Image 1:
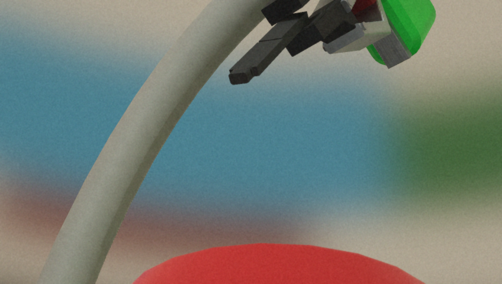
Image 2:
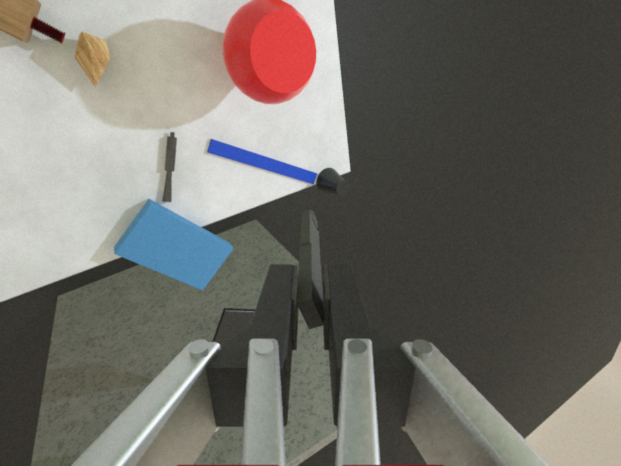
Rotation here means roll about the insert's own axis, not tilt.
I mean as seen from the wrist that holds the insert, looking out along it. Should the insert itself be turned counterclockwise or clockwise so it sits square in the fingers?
clockwise

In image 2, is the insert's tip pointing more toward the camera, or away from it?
away

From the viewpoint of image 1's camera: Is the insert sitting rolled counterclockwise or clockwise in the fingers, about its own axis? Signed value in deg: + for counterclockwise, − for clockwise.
-21

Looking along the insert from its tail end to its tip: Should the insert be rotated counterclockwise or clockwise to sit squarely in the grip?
clockwise

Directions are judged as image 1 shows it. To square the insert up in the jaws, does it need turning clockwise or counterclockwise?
counterclockwise
